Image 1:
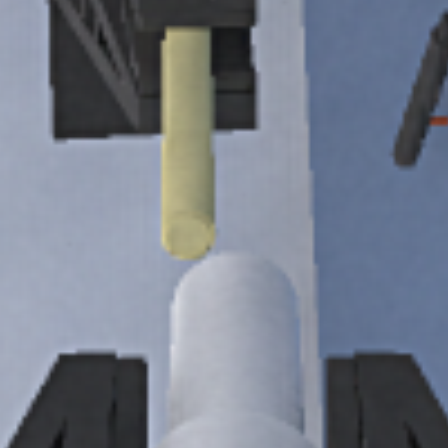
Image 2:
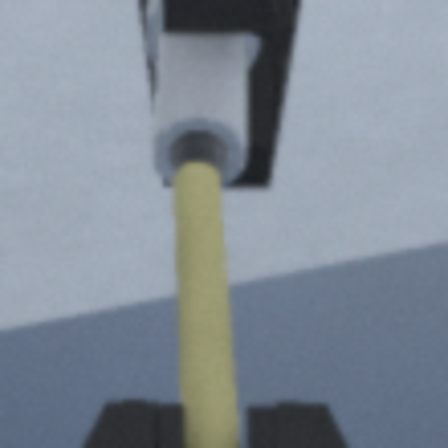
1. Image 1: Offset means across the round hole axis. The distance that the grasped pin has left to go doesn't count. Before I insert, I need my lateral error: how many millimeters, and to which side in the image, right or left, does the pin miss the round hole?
3.7 mm, left
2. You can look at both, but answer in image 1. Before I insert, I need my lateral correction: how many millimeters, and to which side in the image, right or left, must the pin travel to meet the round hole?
3.7 mm, right
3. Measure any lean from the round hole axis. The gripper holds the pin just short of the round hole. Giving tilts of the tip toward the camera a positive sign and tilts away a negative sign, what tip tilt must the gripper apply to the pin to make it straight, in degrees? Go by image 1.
-2.5°
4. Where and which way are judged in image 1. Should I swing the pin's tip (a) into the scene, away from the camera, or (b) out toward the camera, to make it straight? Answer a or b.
a
